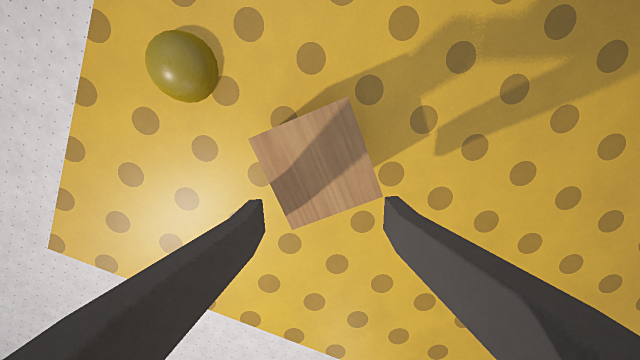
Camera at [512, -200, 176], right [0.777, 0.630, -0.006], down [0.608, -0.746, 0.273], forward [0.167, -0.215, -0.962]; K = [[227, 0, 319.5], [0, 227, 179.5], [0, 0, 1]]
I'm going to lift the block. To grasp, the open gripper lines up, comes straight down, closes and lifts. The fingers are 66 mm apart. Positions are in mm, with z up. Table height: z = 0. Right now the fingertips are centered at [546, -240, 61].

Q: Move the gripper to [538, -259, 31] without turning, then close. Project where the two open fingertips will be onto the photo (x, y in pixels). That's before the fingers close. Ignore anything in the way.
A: [249, 210] and [344, 208]

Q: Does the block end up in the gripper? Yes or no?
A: No

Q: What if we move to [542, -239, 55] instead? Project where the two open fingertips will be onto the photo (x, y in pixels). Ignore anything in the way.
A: [261, 205] and [376, 203]

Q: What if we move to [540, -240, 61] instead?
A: [256, 210] and [376, 207]

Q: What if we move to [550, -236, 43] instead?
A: [280, 202] and [385, 200]

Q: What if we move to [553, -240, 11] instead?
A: [287, 193] and [373, 191]
